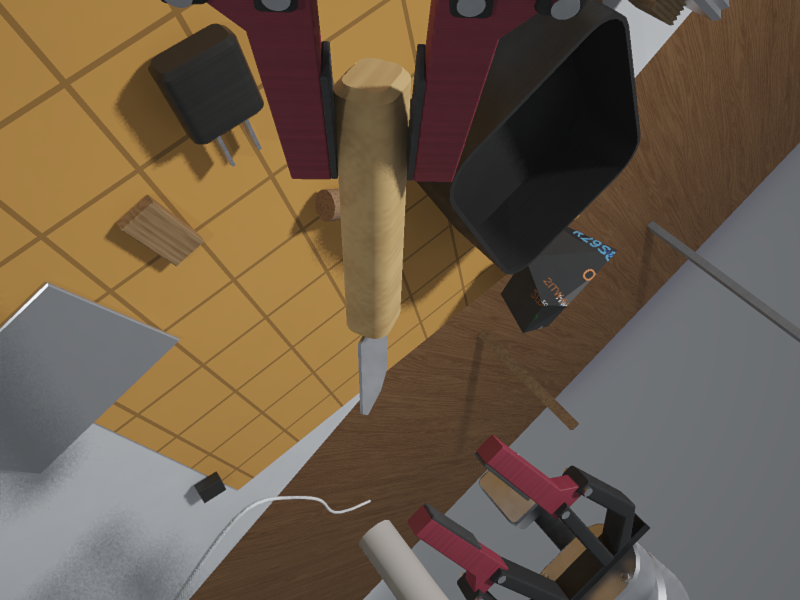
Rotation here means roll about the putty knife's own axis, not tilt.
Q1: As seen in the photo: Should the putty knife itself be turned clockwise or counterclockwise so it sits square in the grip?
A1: Counterclockwise
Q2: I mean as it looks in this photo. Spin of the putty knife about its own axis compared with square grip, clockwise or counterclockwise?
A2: Clockwise
